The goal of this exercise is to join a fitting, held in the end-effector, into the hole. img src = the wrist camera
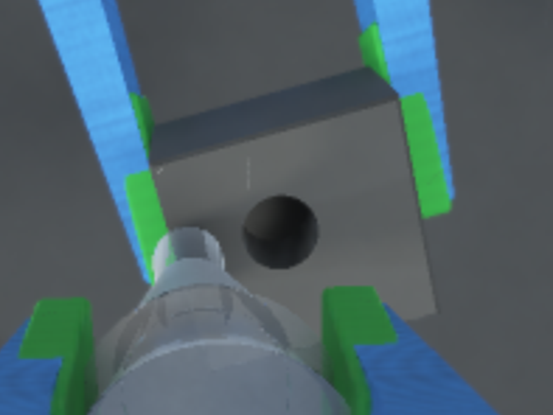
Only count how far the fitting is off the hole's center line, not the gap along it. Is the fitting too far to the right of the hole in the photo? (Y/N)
N
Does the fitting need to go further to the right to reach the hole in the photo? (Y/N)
Y
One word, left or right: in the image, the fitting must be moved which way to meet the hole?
right
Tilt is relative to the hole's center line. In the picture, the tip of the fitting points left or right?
left
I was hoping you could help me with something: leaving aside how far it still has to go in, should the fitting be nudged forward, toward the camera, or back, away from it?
forward
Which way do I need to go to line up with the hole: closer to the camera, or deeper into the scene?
Closer to the camera.
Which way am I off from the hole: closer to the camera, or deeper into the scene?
Deeper into the scene.
